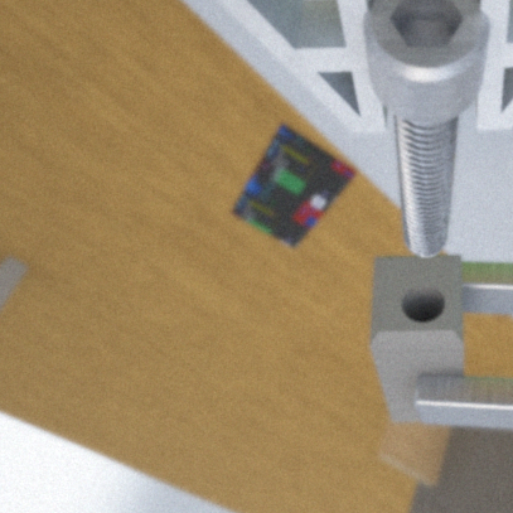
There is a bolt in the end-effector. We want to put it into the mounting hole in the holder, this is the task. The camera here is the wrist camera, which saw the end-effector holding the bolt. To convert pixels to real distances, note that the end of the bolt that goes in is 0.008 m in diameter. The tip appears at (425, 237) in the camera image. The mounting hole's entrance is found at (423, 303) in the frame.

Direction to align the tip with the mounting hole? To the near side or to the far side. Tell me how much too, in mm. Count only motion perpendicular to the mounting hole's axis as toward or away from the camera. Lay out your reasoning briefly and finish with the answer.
Tip at (425, 237), mounting hole at (423, 303)
Gap along the axis ≈ 27.4 mm
Pushed straight in, it lands at (433, 316)
Its miss has a component of 14.1 px to the near side
Scale that way ≈ 3.94 px/mm
Offset = 14.1 / 3.94 = 3.6 mm
Answer: 3.6 mm to the far side
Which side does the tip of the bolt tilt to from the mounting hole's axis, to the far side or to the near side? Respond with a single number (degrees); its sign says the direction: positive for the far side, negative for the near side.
15
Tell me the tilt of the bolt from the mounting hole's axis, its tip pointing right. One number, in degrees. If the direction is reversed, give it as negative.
-2
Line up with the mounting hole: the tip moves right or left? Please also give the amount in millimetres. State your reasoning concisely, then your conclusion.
Tip at (425, 237), mounting hole at (423, 303)
Gap along the axis ≈ 27.4 mm
Pushed straight in, it lands at (433, 316)
Its miss has a component of 8.6 px right
Scale that way ≈ 4.6 px/mm
Offset = 8.6 / 4.6 = 1.9 mm
Answer: 1.9 mm left
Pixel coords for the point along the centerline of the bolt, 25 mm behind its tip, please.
(426, 163)
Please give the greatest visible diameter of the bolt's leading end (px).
43
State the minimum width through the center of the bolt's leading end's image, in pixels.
40
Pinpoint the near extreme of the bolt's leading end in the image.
(427, 257)
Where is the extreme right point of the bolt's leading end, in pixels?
(447, 235)
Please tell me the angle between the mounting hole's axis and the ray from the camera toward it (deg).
32
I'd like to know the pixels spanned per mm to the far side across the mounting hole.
3.9
